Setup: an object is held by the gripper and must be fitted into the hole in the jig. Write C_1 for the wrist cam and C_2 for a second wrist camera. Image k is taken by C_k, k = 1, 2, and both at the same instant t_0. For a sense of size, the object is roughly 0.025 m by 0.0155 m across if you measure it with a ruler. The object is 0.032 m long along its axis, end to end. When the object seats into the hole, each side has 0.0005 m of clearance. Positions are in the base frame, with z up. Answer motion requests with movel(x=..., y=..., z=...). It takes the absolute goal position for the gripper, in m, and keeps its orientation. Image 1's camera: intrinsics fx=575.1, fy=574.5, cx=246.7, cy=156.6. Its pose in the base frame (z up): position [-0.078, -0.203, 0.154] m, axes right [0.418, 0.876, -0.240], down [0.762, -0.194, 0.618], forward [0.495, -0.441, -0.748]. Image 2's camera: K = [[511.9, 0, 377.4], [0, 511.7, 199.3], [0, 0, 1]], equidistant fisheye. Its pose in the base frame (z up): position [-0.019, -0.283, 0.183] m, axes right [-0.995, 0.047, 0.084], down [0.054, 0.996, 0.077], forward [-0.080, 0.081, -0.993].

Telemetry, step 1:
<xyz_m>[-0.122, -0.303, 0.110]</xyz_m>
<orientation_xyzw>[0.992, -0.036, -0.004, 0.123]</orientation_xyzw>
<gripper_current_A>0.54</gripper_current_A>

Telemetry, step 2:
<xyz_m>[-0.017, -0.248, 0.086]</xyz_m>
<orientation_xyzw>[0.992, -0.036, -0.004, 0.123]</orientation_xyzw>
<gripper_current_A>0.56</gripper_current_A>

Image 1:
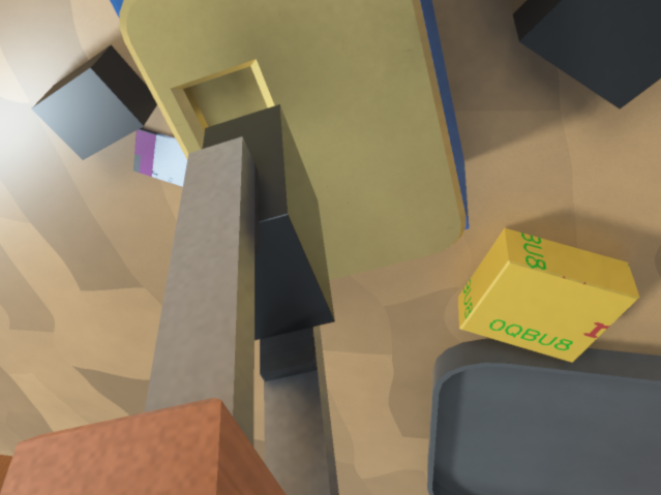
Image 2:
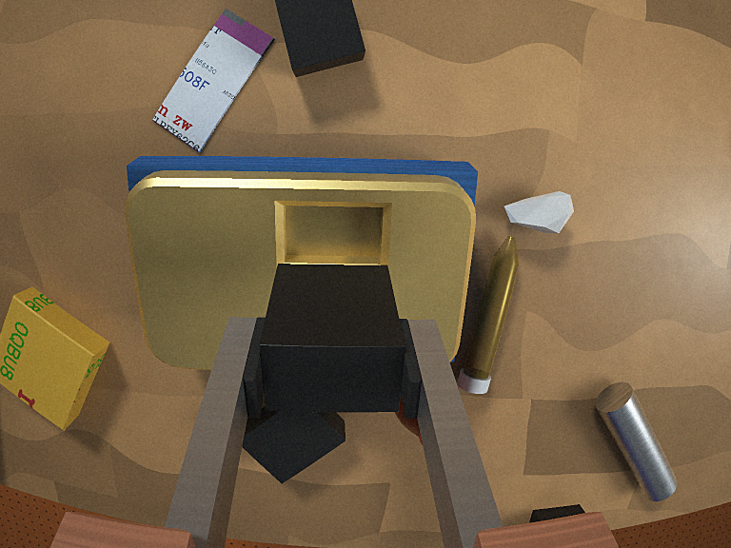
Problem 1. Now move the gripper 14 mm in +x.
movel(x=-0.003, y=-0.248, z=0.086)
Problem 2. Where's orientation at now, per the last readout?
[0.992, -0.036, -0.004, 0.123]
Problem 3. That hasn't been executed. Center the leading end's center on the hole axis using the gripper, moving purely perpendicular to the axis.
movel(x=-0.017, y=-0.254, z=0.088)
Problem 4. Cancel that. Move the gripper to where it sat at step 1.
movel(x=-0.122, y=-0.303, z=0.110)
